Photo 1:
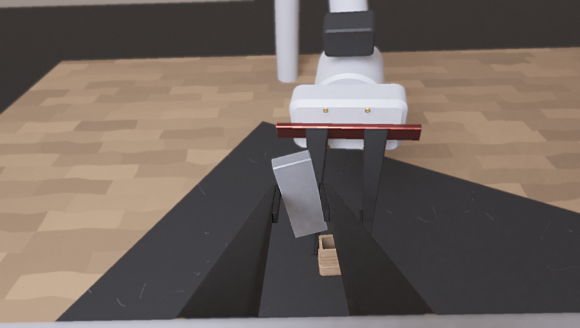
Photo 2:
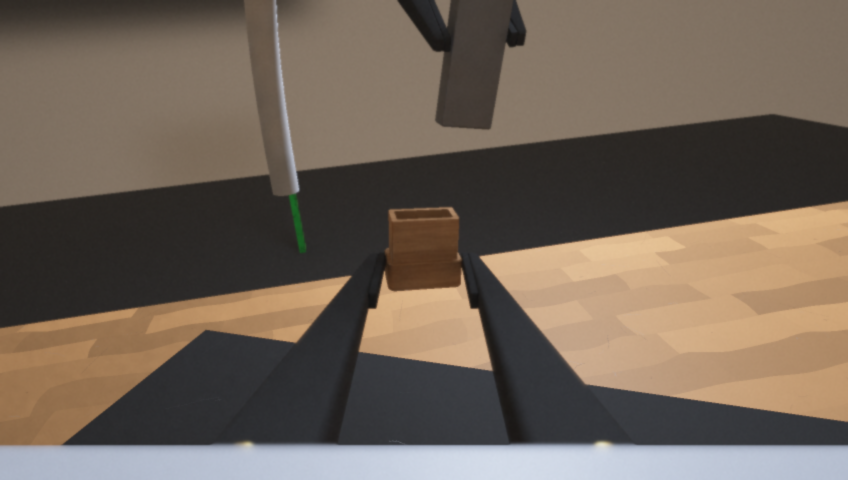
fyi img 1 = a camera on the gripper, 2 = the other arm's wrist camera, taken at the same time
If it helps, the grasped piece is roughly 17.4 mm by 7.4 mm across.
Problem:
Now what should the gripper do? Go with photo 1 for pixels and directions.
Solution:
Swing the grasped piece's rear end 6 degrees right and 2 degrees closer to the camera, pivoting on its tip. Turn it 8 degrees clockwise, as seen from its rear end. Shift the grasped piece 14 mm right and 10 mm farther from the camera. Then slide it straight in.

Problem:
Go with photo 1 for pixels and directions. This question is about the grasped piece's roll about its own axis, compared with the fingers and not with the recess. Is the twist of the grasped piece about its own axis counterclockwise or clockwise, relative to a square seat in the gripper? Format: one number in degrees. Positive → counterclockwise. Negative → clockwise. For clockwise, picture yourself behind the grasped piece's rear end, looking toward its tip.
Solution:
8
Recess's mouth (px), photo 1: (337, 242)
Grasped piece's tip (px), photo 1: (310, 229)
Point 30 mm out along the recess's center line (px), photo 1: (336, 209)
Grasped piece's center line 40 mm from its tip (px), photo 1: (294, 173)
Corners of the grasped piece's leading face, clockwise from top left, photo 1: (294, 228), (324, 220), (327, 230), (296, 237)
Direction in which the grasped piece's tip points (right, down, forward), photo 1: [0.22, 0.76, 0.61]
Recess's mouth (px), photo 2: (423, 214)
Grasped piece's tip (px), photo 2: (462, 126)
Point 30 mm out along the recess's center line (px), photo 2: (424, 121)
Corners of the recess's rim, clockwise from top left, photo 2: (393, 211), (448, 208), (453, 217), (396, 219)
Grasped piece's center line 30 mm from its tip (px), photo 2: (477, 28)
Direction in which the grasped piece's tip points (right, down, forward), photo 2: [-0.12, 0.91, 0.39]
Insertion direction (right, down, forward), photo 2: [-0.01, 0.93, 0.37]
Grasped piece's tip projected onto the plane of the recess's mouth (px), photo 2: (459, 203)
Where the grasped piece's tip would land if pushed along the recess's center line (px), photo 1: (314, 257)
